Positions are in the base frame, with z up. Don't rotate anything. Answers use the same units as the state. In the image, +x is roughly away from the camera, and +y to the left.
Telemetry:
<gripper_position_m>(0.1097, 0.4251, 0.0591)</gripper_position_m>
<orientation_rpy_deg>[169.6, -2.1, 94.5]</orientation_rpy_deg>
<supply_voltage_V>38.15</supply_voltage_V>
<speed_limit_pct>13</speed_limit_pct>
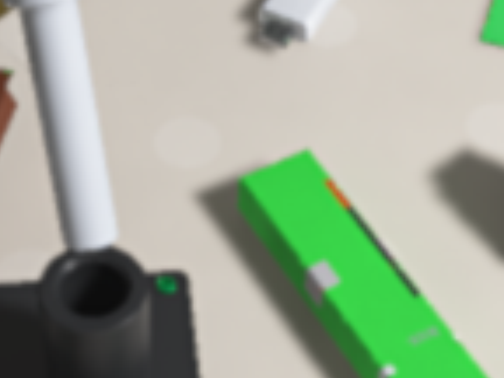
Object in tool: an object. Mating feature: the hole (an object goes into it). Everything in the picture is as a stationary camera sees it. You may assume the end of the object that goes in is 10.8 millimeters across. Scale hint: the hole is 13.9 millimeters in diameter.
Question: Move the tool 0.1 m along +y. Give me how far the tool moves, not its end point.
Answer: (0.0000, 0.1000, 0.0000)
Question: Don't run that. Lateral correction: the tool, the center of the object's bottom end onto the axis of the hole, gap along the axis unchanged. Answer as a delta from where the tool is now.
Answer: (0.0000, 0.0002, 0.0000)
